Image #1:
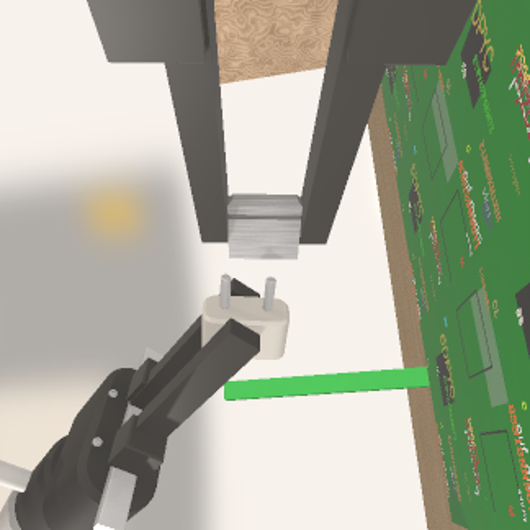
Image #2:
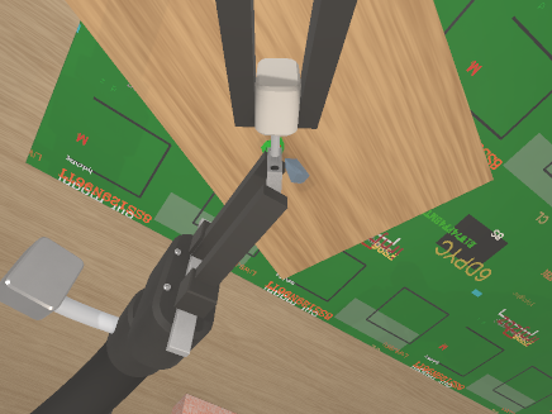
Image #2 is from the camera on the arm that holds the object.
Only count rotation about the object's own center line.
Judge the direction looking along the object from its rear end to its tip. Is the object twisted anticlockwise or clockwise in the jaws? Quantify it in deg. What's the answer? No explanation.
clockwise, 1°
